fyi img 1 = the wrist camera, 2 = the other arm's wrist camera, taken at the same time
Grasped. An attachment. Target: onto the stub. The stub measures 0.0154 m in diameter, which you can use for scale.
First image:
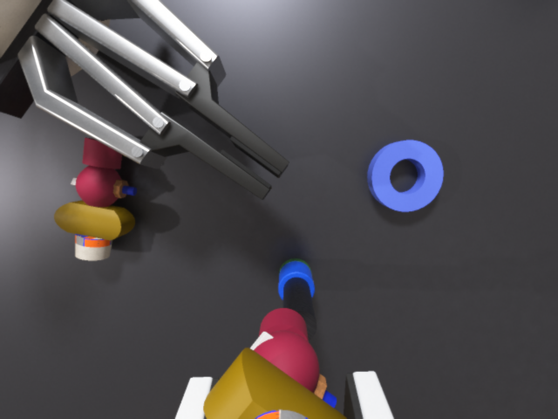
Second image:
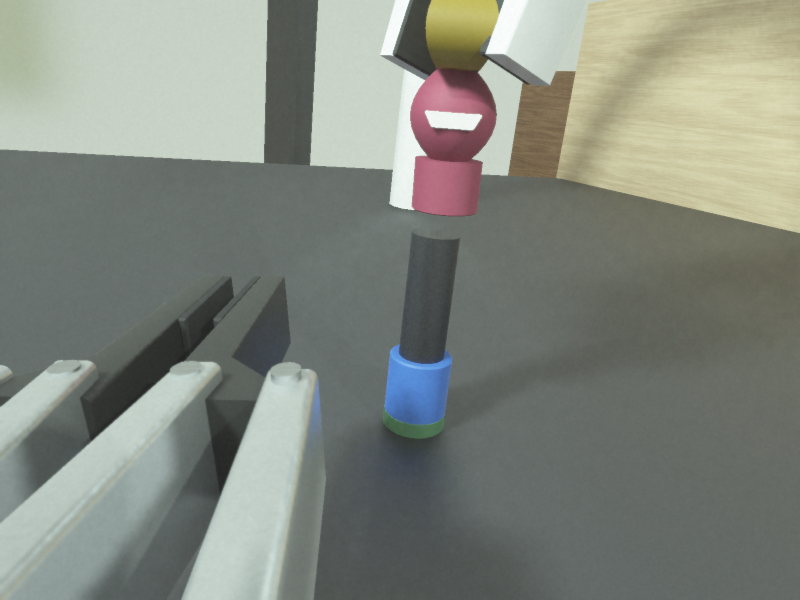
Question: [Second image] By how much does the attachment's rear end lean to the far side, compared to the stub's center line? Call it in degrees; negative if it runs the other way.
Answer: -1

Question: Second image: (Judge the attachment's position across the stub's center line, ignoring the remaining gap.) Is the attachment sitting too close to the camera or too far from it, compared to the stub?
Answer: Too close

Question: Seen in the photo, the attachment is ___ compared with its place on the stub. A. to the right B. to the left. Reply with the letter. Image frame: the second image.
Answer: A

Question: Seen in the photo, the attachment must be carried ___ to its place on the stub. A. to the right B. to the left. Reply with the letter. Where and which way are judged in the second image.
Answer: B
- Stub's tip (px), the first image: (299, 327)
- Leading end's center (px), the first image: (283, 330)
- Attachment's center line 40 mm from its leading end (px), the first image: (282, 398)
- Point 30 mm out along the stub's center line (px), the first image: (303, 371)
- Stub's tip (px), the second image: (436, 233)
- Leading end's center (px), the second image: (444, 209)
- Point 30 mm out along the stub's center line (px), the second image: (448, 134)
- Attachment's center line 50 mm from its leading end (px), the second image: (461, 23)
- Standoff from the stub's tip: 9.1 mm
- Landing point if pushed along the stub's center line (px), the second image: (440, 239)
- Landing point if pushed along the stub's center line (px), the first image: (283, 319)

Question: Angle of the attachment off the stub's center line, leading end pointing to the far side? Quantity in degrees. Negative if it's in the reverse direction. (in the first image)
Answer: 2

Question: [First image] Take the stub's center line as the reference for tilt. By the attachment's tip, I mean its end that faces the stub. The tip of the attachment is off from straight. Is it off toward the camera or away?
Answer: away
